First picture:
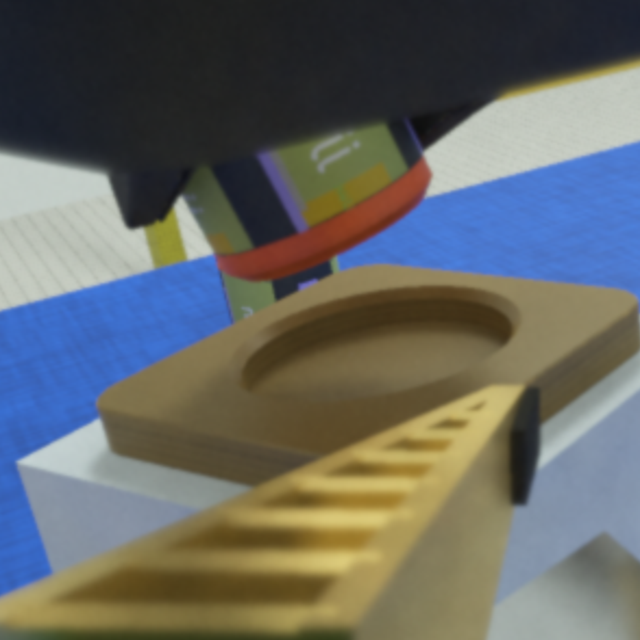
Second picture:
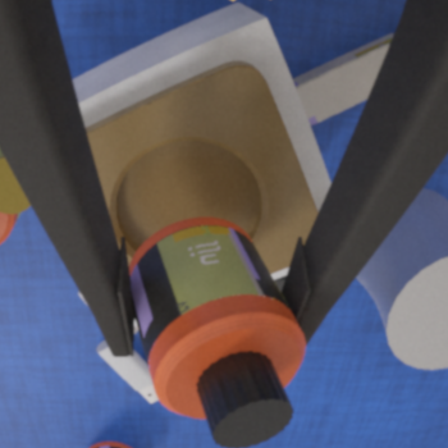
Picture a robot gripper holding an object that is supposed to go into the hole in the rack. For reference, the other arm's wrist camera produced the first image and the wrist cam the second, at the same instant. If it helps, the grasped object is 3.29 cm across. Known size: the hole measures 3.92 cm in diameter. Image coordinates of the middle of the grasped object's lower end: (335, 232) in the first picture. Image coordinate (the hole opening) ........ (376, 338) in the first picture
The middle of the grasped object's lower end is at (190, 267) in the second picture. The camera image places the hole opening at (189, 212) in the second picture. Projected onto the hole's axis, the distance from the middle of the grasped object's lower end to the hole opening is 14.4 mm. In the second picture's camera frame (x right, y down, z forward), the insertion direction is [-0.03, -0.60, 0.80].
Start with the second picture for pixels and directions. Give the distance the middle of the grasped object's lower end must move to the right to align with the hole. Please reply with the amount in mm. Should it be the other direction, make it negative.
0.4
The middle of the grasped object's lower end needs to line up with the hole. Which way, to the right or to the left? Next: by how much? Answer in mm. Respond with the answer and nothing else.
right, 0.4 mm
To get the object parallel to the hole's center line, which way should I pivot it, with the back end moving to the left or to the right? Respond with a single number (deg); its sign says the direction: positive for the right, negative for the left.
-13
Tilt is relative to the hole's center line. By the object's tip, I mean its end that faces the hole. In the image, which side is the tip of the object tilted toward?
Left
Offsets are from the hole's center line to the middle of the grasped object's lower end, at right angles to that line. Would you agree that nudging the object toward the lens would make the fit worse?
No
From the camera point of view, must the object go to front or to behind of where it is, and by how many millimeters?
To front, 8.1 mm
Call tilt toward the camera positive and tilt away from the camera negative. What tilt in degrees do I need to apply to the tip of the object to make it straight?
-9°
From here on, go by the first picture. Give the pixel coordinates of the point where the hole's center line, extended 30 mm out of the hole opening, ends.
(335, 136)
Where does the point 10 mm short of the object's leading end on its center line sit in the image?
(303, 171)
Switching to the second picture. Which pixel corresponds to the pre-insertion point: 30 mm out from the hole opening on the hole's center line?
(192, 273)
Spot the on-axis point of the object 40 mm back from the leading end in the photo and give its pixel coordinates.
(241, 394)
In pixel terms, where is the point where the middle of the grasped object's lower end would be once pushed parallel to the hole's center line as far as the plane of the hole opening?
(189, 239)
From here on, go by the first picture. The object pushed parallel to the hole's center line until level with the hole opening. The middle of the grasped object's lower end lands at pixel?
(354, 324)
